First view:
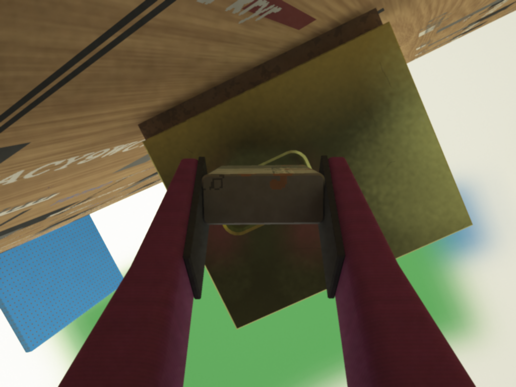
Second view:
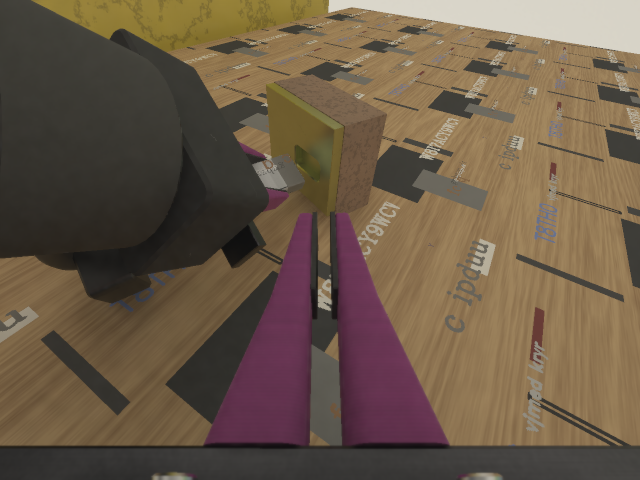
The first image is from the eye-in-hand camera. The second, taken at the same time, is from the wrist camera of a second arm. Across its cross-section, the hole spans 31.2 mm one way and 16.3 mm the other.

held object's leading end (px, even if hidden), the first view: [263, 183]
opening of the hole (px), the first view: [265, 193]
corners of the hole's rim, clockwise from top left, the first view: [208, 191], [299, 148], [321, 195], [231, 237]
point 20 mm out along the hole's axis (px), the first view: [265, 203]
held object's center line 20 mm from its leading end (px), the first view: [263, 192]
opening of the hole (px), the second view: [306, 163]
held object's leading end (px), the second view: [295, 170]
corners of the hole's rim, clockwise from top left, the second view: [294, 143], [319, 163], [318, 183], [295, 163]
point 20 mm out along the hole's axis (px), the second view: [282, 171]
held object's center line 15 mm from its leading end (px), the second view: [276, 177]
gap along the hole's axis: 9.2 mm
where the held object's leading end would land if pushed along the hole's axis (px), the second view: [305, 167]
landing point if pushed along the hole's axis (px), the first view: [263, 180]
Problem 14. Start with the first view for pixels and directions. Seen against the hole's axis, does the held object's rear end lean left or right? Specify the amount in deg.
0°
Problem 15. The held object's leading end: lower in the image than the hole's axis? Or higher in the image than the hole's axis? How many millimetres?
higher, 4.0 mm
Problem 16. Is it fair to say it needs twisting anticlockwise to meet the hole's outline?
Yes
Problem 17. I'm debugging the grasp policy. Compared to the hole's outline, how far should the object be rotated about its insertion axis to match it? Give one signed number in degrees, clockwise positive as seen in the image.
-25°
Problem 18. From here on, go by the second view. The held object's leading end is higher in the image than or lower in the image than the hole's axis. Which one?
lower
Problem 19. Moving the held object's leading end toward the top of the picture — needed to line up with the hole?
yes
